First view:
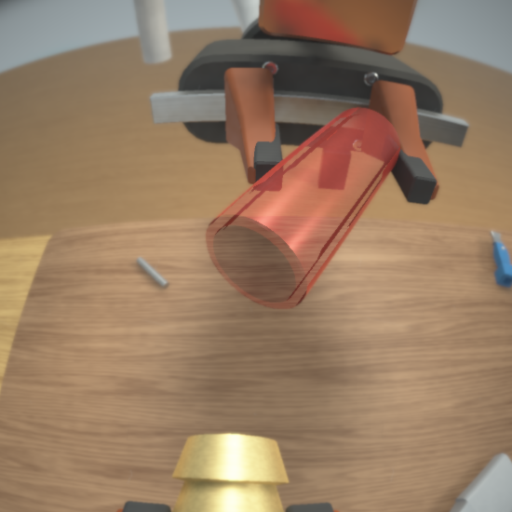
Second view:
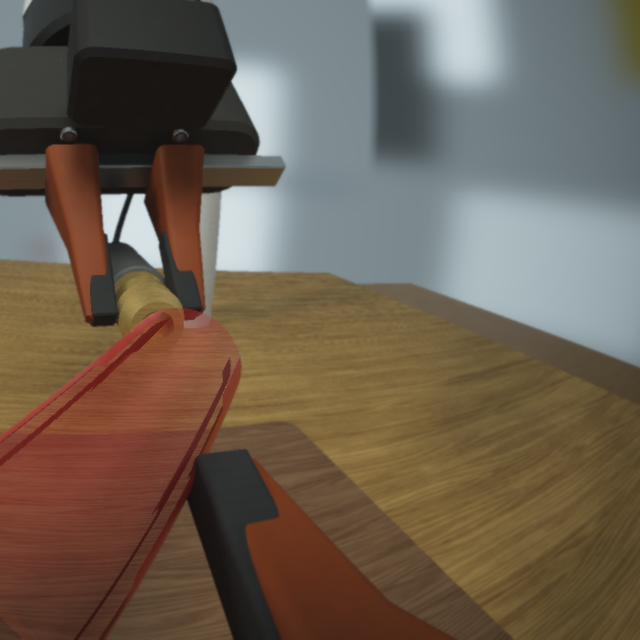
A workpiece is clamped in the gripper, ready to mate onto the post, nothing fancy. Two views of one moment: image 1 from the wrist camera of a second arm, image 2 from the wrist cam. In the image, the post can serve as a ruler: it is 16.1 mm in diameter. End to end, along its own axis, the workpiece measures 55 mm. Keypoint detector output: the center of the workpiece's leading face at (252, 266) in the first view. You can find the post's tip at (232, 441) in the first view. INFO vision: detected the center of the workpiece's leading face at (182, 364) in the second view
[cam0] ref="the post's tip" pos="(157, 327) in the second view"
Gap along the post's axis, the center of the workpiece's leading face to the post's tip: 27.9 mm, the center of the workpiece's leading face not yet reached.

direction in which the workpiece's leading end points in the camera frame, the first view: [-0.57, 0.70, -0.44]
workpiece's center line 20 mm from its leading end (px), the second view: (136, 425)
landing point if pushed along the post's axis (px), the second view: (148, 314)
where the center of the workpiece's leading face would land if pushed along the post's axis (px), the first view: (247, 438)

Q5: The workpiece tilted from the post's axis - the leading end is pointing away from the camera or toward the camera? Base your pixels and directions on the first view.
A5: toward

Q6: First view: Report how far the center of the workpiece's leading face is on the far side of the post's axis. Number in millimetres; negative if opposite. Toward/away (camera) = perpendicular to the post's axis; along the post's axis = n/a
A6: -3

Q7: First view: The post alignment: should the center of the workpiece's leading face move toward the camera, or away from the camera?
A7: away

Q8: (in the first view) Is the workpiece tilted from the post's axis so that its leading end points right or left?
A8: left

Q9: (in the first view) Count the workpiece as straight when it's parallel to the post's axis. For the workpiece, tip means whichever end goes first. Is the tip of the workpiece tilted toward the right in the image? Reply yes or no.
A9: no

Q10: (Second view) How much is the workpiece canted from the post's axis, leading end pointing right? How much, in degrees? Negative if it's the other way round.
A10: 32.4

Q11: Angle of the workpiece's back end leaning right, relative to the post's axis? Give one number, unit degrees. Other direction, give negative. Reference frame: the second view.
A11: -32.4
